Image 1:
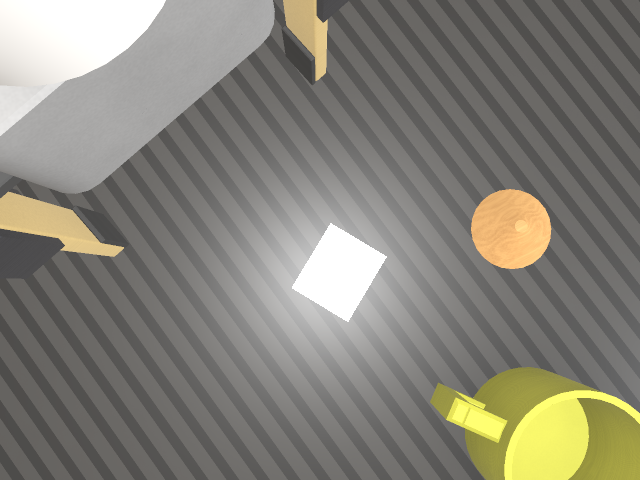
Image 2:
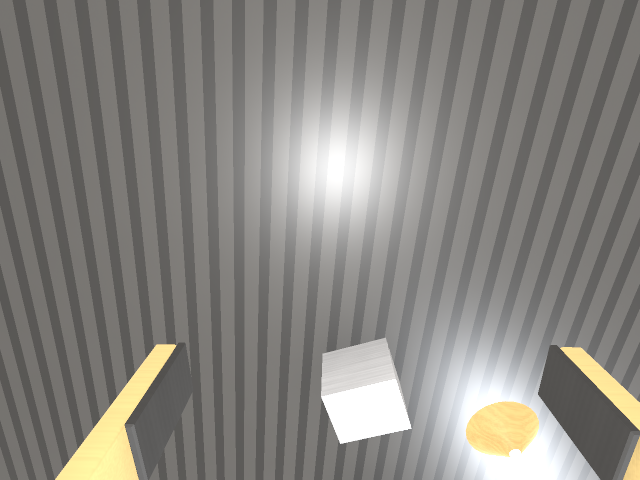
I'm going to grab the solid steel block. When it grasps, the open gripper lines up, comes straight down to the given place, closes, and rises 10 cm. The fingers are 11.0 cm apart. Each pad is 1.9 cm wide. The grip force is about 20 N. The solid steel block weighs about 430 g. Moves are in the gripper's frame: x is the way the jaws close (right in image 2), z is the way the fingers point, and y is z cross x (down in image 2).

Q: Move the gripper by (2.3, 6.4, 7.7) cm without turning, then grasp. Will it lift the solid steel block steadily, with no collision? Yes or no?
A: Yes

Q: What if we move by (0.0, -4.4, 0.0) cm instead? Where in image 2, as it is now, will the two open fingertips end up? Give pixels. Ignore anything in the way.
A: (168, 234) and (576, 232)

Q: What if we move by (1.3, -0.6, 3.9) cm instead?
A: (254, 292) and (524, 292)

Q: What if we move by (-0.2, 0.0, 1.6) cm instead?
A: (202, 336) and (512, 338)

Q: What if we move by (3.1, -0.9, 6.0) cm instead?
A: (300, 264) and (540, 264)

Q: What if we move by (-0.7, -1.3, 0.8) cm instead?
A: (174, 316) and (515, 318)
